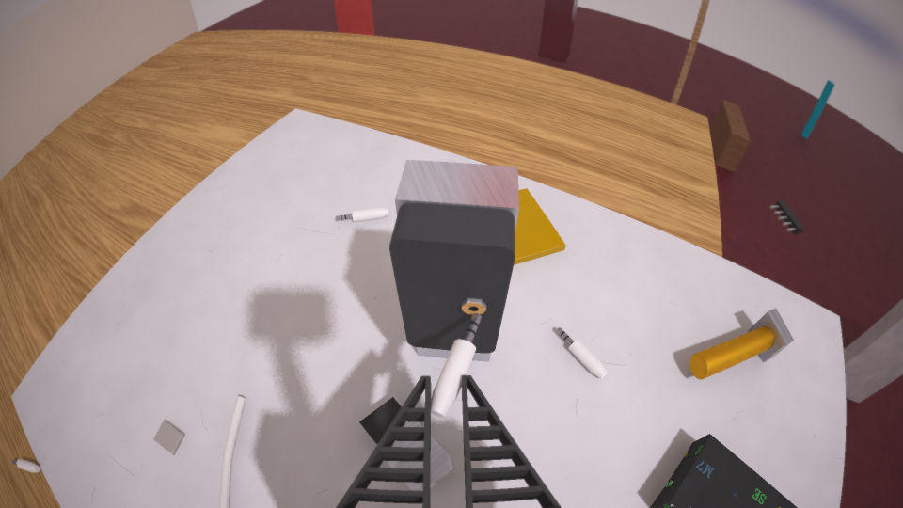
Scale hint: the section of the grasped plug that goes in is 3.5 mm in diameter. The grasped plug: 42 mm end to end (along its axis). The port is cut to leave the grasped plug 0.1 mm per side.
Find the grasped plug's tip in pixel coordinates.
[477, 314]
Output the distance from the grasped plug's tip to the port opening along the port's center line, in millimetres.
1.5 mm
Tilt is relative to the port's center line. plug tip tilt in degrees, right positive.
15
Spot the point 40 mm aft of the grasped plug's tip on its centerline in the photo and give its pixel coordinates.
[438, 409]
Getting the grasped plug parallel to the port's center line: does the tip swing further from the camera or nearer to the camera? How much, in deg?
nearer, 1°
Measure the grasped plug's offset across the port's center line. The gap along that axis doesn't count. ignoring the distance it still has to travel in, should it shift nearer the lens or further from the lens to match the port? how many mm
nearer the lens, 1.8 mm
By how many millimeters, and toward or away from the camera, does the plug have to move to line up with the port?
1.8 mm toward the camera.
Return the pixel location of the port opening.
[473, 308]
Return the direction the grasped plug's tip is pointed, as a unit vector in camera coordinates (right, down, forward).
[0.35, -0.72, 0.60]
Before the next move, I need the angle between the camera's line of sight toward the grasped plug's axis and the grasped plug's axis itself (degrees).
60°
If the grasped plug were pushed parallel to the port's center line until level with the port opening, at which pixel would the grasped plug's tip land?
[477, 311]
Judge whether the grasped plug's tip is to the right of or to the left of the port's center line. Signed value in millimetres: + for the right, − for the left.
1.6
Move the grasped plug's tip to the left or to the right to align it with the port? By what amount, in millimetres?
left, 1.6 mm
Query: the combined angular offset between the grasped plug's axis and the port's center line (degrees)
15°
